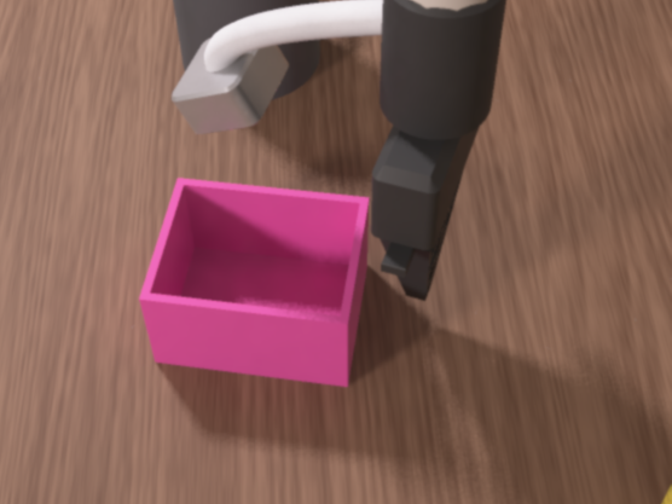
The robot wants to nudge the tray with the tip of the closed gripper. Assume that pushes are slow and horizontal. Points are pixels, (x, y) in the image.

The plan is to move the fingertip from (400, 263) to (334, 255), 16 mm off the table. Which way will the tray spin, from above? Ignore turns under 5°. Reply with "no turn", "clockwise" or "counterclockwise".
counterclockwise

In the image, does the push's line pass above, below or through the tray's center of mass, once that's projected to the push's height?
Above it

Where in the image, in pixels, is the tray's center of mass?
(261, 286)

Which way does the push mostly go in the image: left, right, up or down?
left
